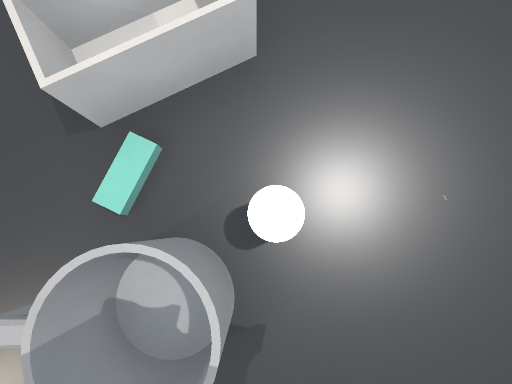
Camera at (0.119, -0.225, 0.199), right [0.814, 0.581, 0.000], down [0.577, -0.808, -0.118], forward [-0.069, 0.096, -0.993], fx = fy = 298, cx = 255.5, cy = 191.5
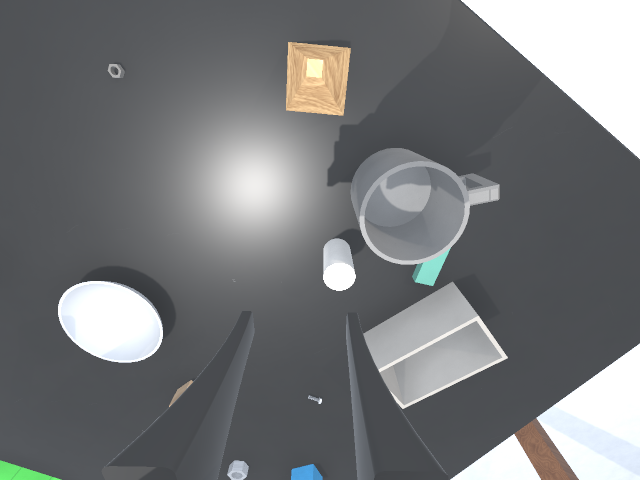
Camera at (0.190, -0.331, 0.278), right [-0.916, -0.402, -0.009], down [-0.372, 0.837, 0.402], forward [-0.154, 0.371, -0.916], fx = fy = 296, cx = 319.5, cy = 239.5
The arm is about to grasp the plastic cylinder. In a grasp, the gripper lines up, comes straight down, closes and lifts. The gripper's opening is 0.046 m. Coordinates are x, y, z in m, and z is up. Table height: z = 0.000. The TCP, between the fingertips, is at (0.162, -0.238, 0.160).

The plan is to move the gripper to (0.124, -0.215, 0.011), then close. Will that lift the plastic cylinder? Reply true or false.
true

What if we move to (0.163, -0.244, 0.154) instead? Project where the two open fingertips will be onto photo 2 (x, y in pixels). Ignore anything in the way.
(257, 304) and (347, 306)

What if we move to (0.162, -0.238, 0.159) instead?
(254, 320) and (346, 321)

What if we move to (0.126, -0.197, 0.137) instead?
(294, 363) and (366, 364)

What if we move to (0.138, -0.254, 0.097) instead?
(313, 255) and (380, 255)
